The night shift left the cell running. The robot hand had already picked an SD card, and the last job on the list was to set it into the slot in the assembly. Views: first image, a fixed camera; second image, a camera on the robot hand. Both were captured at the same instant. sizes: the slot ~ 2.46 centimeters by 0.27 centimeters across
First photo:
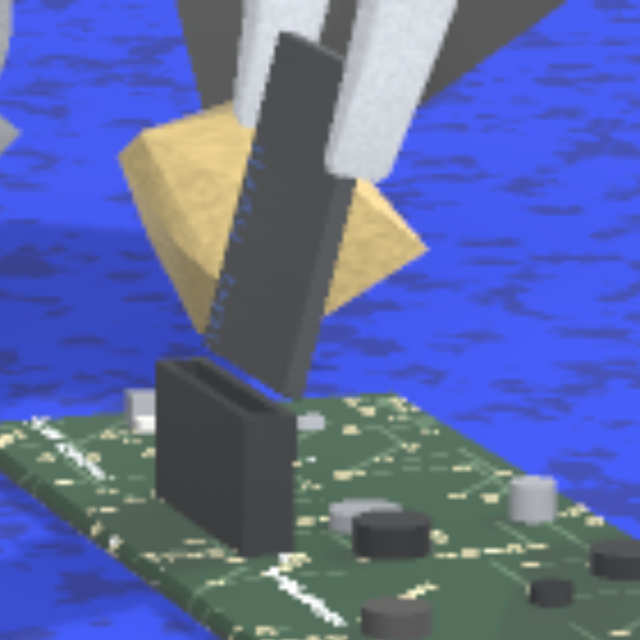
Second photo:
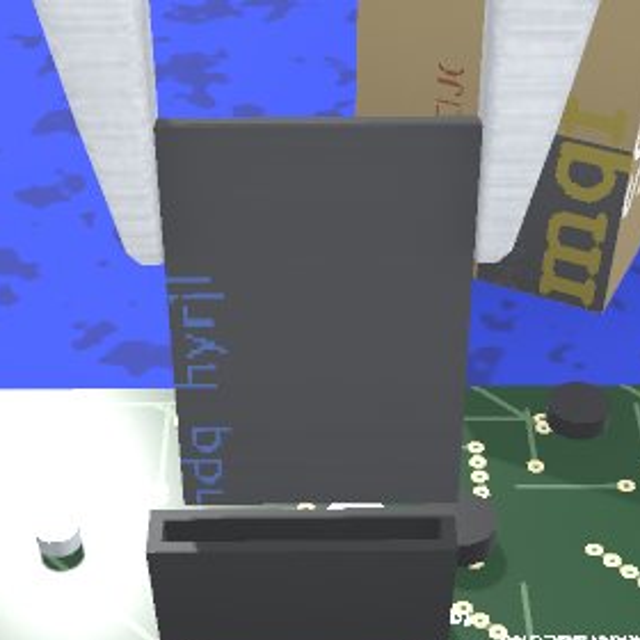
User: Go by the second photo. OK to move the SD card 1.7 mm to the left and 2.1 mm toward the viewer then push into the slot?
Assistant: No. Tilt the SD card's upper end 14° toward the viewer, pivoting on its leading end. Then make that move, and push it straight in.
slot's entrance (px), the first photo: [224, 386]
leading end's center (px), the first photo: [251, 372]
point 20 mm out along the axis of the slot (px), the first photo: [226, 185]
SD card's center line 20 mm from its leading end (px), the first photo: [300, 173]
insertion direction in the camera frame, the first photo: [0.02, 0.94, 0.33]
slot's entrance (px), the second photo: [302, 529]
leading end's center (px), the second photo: [320, 499]
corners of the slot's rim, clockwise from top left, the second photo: [163, 519], [440, 517], [442, 539], [161, 541]
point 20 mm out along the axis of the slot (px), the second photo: [297, 345]
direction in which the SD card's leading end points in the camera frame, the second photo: [0.00, 0.80, 0.61]
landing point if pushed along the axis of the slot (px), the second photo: [321, 512]
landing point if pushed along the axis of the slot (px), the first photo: [250, 388]

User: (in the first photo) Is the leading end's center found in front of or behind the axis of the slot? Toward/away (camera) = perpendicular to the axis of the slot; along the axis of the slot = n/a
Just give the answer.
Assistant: in front

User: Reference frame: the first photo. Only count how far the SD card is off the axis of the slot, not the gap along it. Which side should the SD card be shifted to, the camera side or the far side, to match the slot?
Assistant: The far side, 0.9 mm.

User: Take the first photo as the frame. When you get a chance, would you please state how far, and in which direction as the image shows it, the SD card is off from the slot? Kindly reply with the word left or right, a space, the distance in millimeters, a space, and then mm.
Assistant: right 2.6 mm

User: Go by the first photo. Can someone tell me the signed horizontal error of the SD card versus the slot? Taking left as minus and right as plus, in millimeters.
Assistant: +2.6 mm
